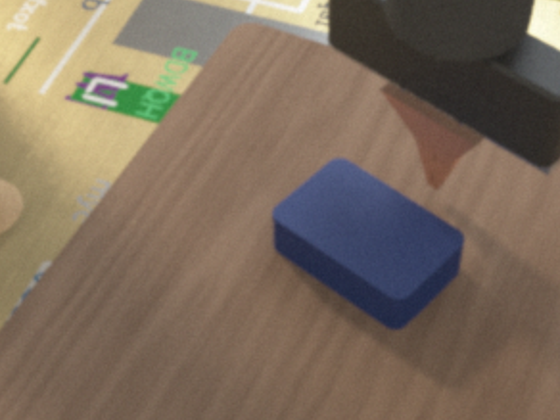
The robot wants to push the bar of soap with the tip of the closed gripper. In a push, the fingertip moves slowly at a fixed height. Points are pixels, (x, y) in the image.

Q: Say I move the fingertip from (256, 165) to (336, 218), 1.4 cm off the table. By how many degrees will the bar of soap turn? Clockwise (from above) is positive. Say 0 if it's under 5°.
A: 0
